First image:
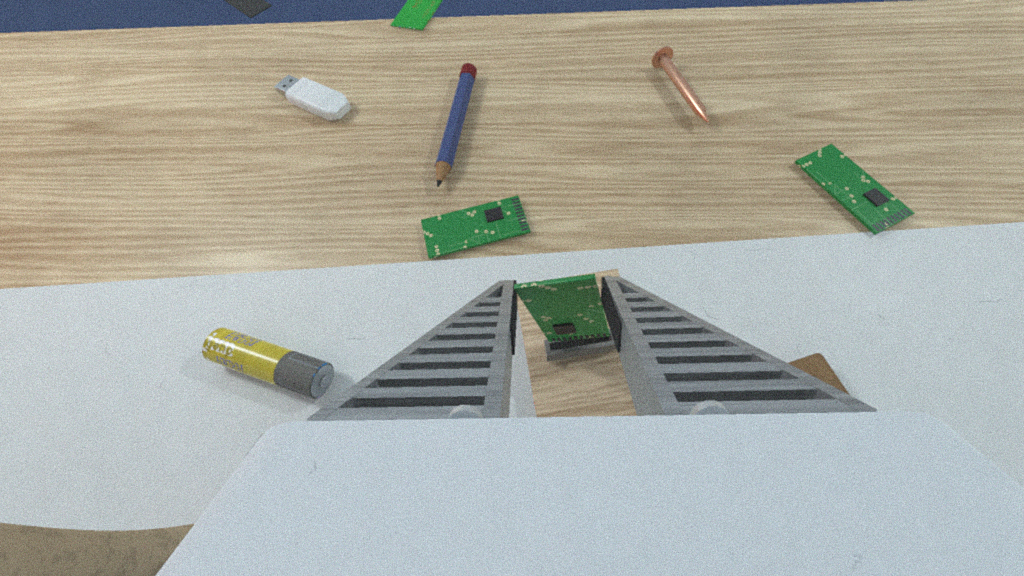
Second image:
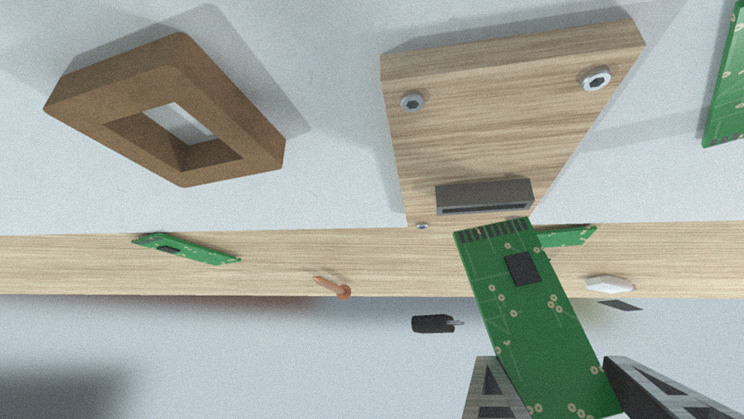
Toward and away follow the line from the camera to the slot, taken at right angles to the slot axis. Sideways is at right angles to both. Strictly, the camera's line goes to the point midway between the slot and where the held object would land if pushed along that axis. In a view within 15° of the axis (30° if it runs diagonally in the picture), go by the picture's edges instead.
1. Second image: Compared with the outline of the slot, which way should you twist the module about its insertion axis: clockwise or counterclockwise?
Twist it counterclockwise.
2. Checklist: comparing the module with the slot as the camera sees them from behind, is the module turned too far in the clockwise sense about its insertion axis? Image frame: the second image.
Yes
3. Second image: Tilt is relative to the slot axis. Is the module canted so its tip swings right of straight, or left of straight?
Left
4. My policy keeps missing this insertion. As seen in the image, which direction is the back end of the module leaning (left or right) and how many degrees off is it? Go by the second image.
Right, 12 degrees
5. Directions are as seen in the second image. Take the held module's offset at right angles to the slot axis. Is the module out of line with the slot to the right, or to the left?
right
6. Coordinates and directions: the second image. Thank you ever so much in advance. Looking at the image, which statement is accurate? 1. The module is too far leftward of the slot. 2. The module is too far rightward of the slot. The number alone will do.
2
